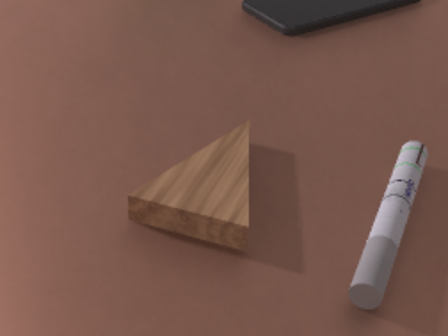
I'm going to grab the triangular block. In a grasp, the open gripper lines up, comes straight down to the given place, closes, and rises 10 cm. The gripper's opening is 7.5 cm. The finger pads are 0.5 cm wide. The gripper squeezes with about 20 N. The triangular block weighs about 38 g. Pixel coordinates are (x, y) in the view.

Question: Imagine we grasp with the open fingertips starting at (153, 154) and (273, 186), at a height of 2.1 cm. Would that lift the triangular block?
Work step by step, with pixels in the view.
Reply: Way in: clear.
Between the pads: nothing. They close 0.4 cm short of it.
Answer: No.
